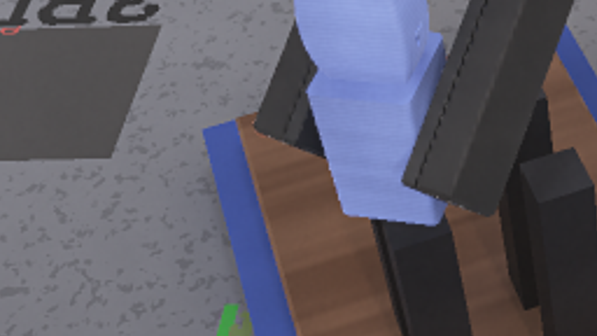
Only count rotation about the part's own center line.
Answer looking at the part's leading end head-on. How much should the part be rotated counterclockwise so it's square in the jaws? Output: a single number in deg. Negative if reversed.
14
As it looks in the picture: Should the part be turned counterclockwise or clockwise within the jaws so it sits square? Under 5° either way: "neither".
clockwise
